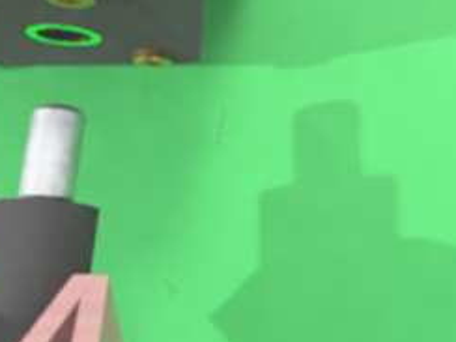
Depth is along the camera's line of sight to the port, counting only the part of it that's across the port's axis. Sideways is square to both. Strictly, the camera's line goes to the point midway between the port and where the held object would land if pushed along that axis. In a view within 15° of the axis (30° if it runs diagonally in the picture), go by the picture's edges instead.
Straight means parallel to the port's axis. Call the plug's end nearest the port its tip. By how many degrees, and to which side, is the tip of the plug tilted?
2° to the right
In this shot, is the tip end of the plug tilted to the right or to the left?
It's tilted to the right.
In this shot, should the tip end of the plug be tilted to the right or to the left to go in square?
It should be tilted to the left.
